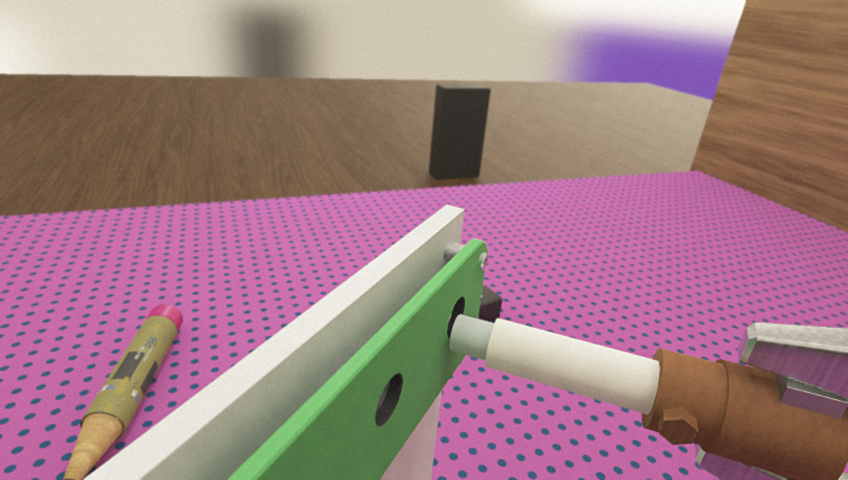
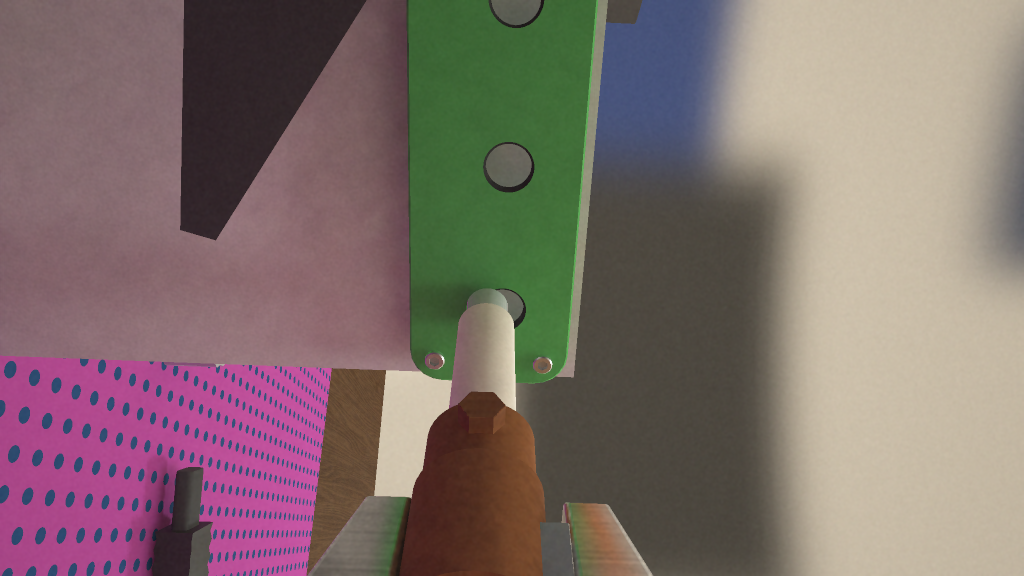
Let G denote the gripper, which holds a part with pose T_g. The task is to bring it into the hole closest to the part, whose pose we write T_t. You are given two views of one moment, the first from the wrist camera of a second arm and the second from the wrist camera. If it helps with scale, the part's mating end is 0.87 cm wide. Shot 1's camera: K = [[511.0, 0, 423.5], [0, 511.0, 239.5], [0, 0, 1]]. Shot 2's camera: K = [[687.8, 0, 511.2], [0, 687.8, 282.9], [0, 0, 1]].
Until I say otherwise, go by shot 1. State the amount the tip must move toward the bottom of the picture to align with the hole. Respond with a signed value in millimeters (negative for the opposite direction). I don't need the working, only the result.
-3
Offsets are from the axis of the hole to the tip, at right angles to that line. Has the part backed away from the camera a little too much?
Yes
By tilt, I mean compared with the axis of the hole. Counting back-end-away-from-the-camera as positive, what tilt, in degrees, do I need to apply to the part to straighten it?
-5 degrees
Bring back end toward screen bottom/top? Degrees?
Toward screen bottom, 4°
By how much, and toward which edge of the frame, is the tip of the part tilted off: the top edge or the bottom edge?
4° toward the bottom edge
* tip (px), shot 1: (454, 332)
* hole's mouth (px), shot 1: (456, 317)
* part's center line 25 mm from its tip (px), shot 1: (563, 362)
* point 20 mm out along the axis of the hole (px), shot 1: (539, 346)
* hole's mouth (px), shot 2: (502, 310)
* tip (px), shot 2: (487, 305)
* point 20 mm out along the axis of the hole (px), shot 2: (501, 354)
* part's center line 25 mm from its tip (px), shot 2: (484, 374)
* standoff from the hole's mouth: 1 mm
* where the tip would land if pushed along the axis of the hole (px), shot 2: (487, 304)
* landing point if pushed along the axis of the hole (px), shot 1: (452, 331)
